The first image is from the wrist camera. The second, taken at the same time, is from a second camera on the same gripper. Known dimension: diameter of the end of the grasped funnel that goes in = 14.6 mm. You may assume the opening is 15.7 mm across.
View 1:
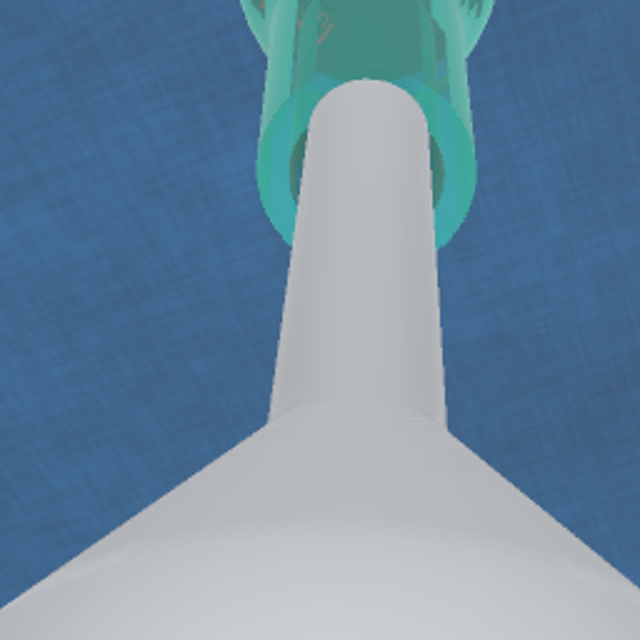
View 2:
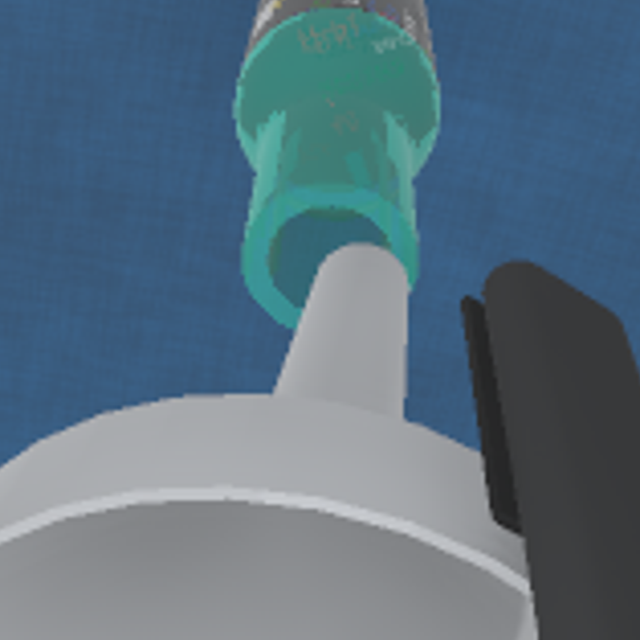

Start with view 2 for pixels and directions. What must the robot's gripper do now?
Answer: Swing the grasped funnel's back end 5° right and 4° farther from the camera, pivoting on its tip. Shift the grasped funnel 4.1 mm left and 2.8 mm closer to the camera. Then guide it straight in.
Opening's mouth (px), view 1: (366, 177)
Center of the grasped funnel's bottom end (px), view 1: (368, 134)
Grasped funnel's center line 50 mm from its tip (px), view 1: (354, 508)
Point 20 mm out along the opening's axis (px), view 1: (366, 284)
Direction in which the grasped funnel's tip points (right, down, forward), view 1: [0.02, -0.80, 0.60]
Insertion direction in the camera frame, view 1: [-0.01, -0.73, 0.69]
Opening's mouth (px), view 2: (330, 262)
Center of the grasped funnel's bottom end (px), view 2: (362, 286)
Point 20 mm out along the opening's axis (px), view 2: (326, 345)
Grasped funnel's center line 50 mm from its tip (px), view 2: (318, 511)
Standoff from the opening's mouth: 1.0 mm
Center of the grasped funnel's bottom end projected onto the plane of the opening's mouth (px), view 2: (362, 282)
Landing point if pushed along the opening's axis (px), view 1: (368, 130)
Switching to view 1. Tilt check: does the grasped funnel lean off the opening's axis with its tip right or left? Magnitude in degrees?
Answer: Right, 1°
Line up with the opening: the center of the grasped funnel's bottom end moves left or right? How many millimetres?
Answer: Left, 0.2 mm
